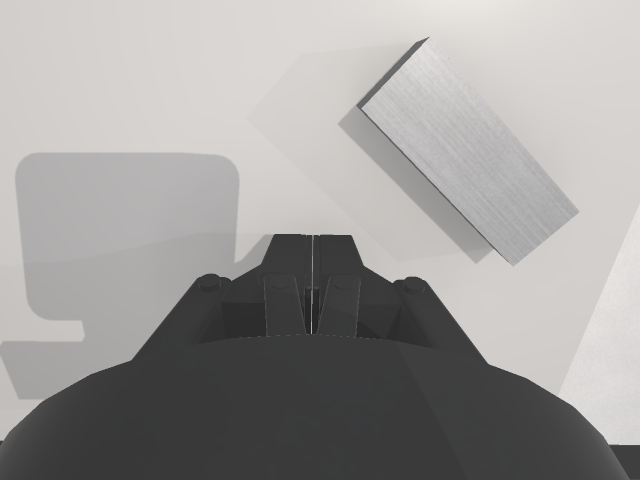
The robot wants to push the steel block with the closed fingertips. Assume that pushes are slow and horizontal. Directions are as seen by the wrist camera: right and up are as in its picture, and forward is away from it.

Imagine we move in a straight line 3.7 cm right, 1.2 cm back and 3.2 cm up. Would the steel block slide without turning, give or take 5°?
No
